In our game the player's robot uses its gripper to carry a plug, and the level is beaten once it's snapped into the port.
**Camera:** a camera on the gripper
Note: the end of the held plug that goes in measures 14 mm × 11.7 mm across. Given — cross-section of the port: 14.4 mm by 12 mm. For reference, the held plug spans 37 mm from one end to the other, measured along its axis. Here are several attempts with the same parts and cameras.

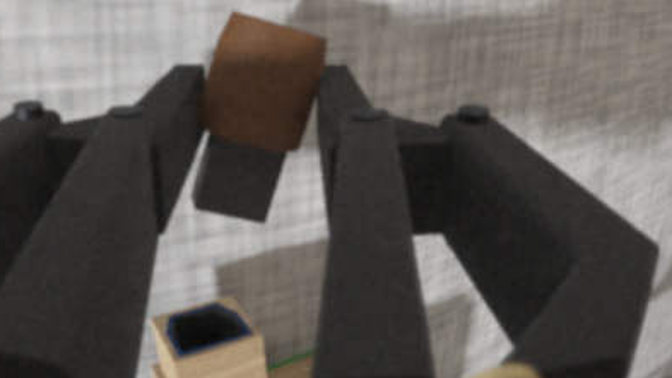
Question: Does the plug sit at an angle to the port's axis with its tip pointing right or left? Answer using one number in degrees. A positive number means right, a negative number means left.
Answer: -21
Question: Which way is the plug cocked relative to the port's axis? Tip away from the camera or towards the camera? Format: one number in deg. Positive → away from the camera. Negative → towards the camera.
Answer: -7
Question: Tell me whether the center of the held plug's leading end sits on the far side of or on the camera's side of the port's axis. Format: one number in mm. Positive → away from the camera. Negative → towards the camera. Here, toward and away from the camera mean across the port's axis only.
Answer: 2.0
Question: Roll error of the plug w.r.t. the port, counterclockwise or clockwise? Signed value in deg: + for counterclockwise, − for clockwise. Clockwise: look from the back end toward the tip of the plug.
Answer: -15
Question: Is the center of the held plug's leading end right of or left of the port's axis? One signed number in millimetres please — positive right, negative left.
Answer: 7.2

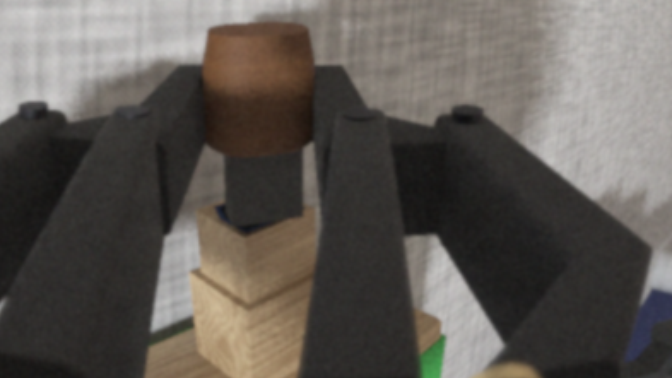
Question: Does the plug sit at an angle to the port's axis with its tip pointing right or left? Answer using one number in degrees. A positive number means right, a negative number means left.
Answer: -1
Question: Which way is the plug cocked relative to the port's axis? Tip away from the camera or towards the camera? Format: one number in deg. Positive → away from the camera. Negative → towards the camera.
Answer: 1
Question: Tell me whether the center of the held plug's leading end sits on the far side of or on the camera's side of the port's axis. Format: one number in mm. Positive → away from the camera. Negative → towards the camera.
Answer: -6.6
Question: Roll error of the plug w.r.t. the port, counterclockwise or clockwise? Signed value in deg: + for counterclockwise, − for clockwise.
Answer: -25
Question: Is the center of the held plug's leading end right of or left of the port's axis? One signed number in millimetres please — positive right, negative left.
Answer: 1.2

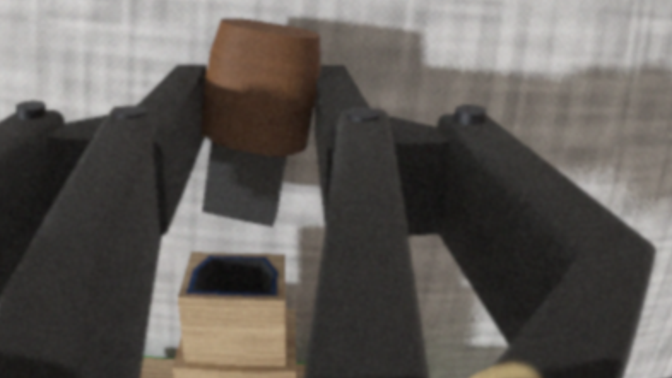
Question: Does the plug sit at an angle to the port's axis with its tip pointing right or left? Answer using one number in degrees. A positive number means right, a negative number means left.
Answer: -9
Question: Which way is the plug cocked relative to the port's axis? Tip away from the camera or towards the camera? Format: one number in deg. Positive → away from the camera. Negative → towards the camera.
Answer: -1
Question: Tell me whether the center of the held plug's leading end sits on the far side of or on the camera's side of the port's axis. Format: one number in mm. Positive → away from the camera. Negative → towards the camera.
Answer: 10.4
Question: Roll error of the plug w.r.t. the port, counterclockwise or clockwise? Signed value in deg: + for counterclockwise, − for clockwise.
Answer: -7
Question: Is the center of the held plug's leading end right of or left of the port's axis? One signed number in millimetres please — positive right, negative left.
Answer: 2.1

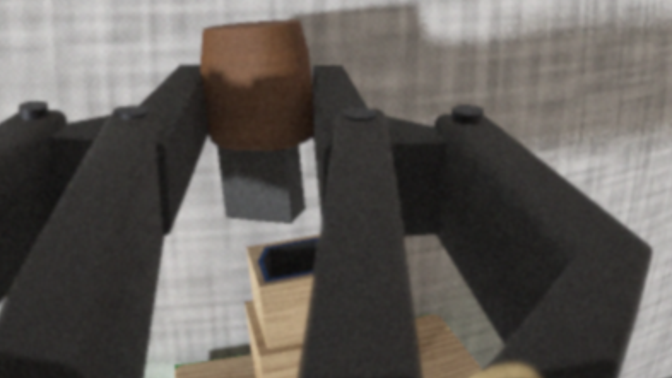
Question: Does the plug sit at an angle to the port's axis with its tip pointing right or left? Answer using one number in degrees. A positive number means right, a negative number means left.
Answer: 0
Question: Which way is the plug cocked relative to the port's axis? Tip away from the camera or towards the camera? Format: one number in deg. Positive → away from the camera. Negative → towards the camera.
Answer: -5
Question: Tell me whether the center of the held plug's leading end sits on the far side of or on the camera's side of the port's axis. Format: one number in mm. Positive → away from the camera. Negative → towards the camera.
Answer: -0.2
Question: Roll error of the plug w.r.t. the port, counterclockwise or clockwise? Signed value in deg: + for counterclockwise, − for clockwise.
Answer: -35
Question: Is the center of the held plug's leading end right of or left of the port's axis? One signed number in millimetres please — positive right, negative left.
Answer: -4.4

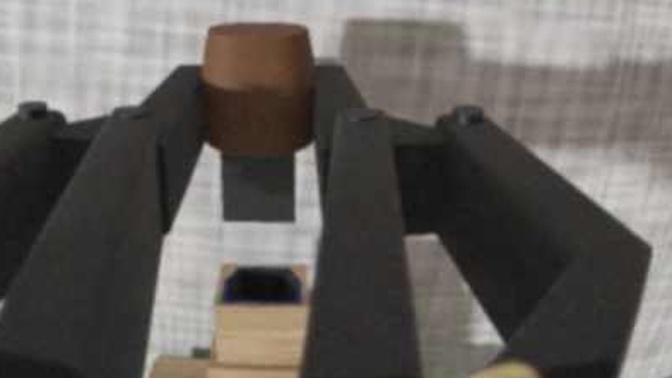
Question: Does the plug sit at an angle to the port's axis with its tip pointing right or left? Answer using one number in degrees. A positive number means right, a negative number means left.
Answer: 0
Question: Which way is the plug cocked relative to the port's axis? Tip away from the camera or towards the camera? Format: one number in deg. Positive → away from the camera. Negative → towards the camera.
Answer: 0
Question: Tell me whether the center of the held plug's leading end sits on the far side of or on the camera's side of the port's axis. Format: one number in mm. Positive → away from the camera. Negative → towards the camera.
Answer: 0.0
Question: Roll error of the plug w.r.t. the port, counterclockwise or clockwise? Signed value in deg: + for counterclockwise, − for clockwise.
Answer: 0
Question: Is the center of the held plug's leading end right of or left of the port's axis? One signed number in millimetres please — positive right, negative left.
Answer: 0.0

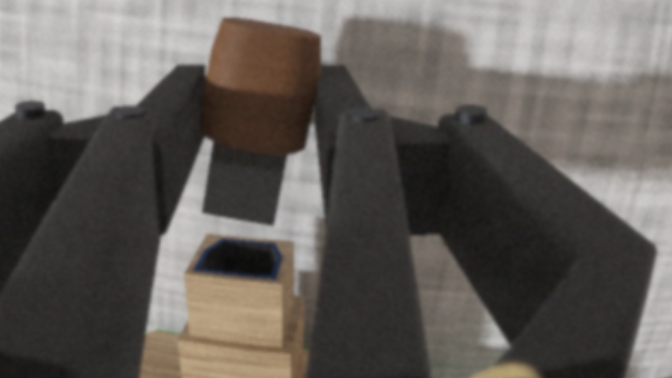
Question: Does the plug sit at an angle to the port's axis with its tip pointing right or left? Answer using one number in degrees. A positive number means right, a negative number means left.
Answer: -10
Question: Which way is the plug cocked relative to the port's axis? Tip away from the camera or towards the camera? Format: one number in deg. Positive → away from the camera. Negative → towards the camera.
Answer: -3
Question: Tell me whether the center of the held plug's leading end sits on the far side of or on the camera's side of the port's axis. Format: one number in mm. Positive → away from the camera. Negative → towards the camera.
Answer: 2.3
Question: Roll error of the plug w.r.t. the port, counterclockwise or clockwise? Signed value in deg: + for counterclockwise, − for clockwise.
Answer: 8
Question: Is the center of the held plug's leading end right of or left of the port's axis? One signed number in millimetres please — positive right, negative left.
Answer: 0.1

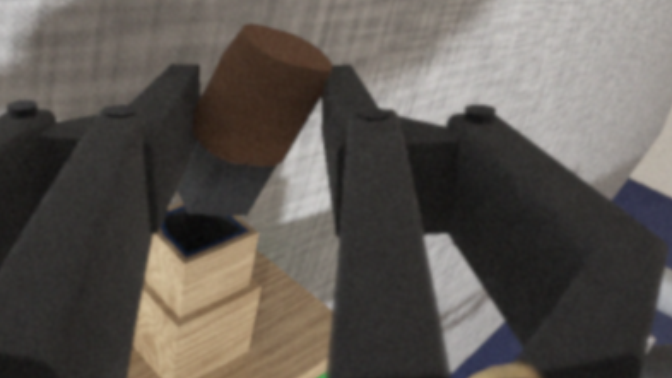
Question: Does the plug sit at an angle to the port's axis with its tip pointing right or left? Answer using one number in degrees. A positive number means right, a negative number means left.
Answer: -17
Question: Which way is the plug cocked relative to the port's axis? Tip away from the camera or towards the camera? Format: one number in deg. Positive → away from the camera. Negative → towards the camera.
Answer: 0
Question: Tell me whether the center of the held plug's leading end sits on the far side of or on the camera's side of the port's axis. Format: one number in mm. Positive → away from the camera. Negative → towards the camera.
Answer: 1.8
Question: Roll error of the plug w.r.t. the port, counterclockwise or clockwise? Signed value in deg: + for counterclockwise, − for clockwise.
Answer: -15
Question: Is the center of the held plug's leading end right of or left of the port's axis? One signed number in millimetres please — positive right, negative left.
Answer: 1.1

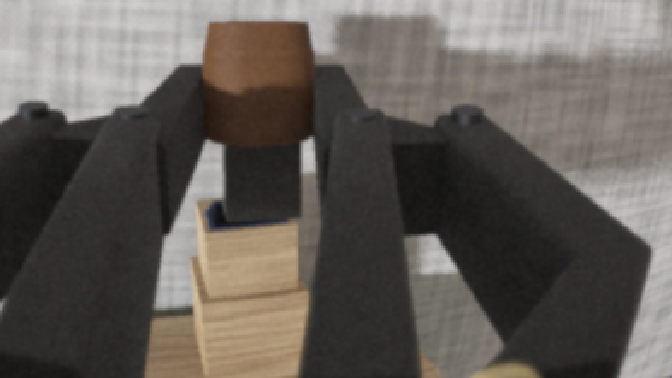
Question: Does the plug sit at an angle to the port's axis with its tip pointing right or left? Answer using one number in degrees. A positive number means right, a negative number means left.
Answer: 0
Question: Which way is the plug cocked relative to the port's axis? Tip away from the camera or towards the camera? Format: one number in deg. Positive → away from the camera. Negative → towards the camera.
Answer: -7
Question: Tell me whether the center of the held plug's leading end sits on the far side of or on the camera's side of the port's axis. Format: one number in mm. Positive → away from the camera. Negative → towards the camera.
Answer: -10.9
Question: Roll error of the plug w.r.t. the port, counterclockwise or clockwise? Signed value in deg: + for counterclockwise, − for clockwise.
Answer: -4
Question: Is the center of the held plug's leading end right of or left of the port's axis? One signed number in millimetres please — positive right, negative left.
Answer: 3.3
